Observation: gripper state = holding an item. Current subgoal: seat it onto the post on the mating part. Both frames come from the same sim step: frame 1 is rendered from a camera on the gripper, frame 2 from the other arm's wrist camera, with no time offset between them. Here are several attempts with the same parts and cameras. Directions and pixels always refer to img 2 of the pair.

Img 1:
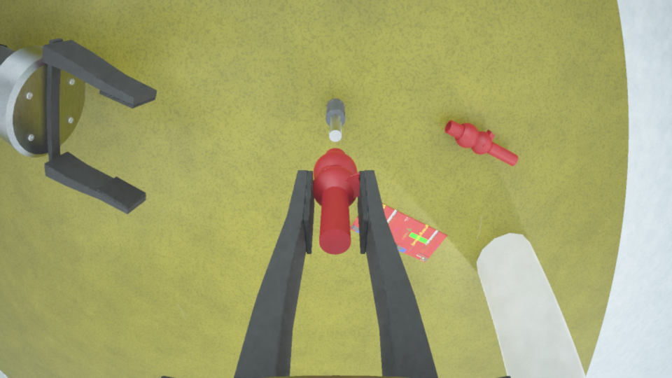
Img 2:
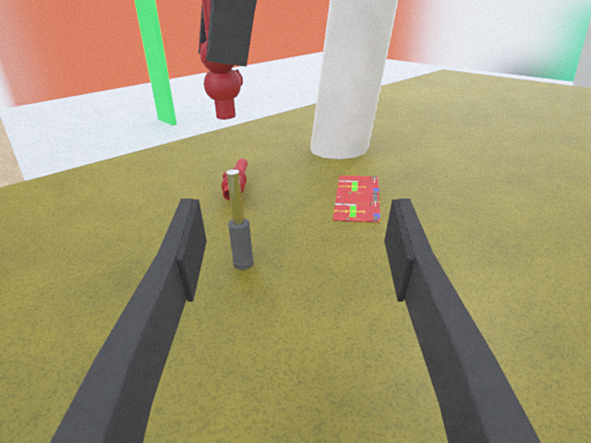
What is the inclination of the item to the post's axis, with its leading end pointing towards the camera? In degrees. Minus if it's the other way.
0
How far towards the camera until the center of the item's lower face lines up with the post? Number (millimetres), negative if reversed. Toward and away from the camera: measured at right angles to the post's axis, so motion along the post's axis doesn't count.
0.0
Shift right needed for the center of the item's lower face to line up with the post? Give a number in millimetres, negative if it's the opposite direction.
0.0
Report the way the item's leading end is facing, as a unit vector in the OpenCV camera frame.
[0.04, 0.87, 0.49]

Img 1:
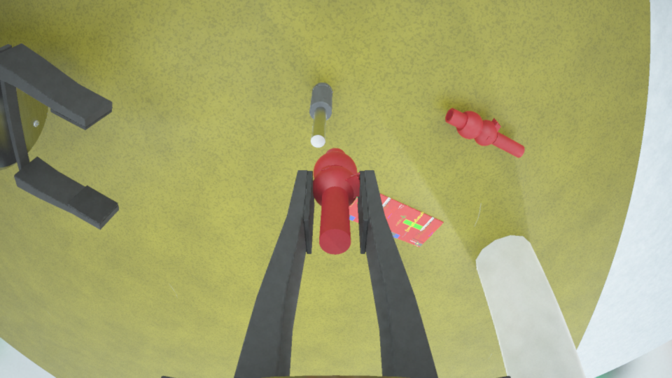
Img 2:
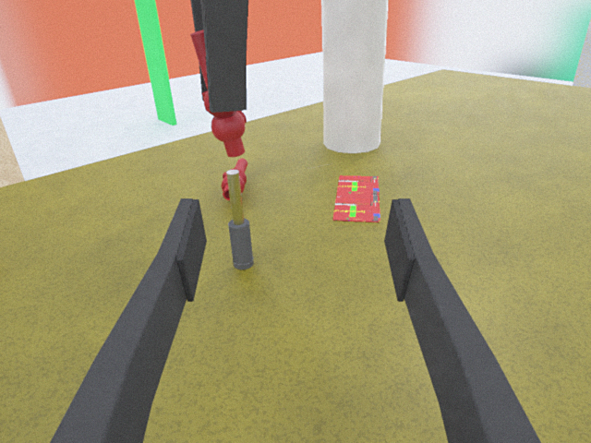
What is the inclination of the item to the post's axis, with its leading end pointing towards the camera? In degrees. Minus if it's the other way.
-2
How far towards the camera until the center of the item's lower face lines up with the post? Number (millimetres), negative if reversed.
+10.7
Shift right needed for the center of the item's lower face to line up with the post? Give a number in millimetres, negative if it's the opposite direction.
-3.8
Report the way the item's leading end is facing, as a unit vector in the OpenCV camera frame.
[0.20, 0.82, 0.53]

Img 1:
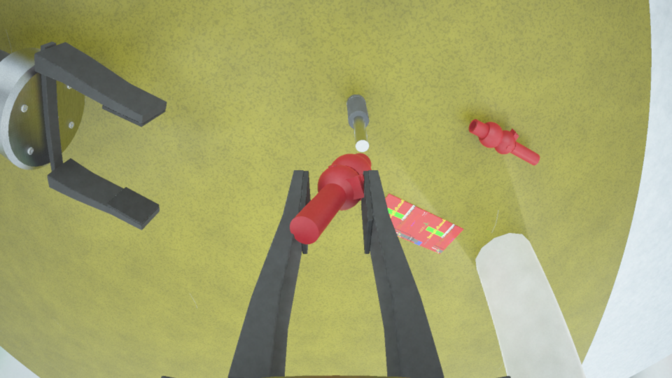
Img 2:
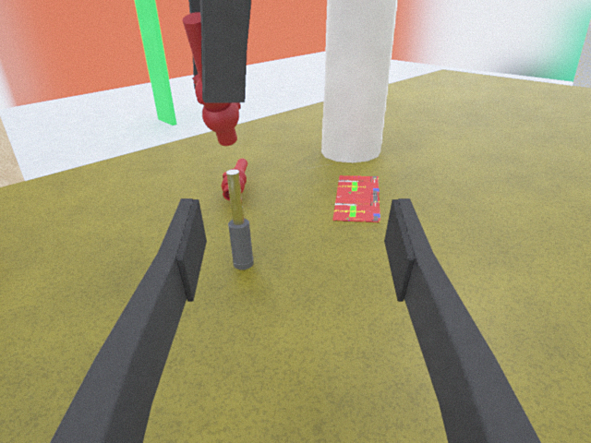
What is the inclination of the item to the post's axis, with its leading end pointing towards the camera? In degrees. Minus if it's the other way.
-21
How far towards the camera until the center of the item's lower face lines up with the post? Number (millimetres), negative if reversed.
-2.5
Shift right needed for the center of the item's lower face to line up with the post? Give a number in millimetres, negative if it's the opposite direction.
+0.6
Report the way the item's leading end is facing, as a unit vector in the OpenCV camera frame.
[0.09, 0.62, 0.78]

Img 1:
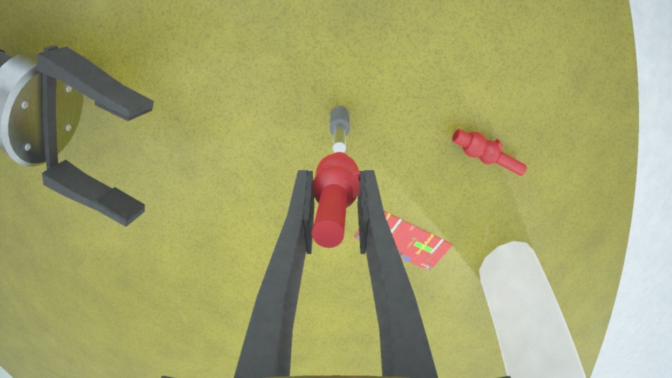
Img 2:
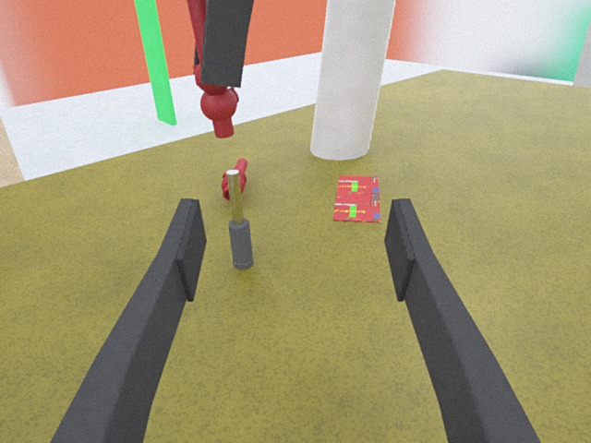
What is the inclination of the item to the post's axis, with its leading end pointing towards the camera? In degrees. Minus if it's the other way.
-4
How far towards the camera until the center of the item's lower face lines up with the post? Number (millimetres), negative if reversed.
-0.1
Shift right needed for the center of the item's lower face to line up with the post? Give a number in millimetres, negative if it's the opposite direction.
+2.1
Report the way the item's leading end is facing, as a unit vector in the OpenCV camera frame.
[0.10, 0.83, 0.55]

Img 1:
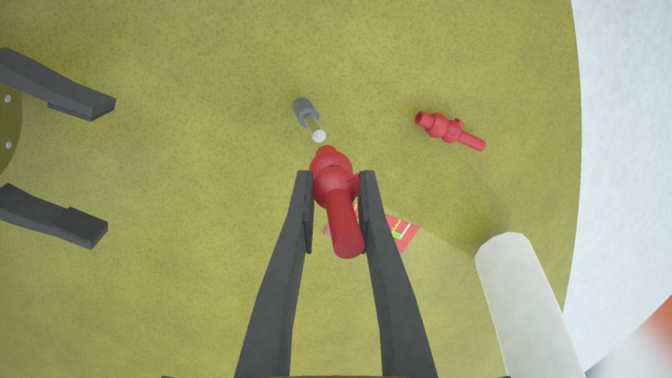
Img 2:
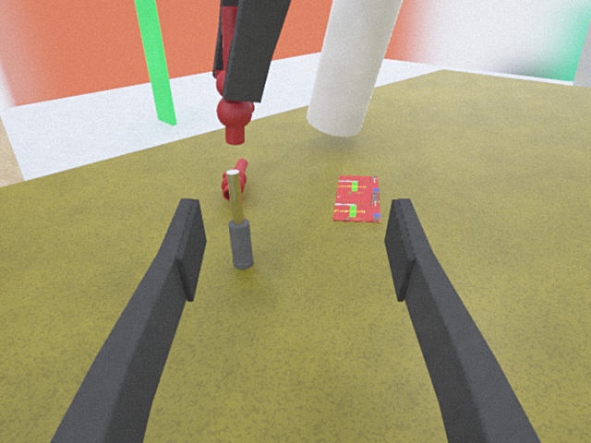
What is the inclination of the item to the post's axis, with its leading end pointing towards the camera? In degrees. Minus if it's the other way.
-5
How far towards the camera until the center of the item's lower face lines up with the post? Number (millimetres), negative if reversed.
+1.0
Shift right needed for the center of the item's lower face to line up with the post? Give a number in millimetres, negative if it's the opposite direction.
-3.9
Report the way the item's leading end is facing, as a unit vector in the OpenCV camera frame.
[-0.06, 0.83, 0.55]
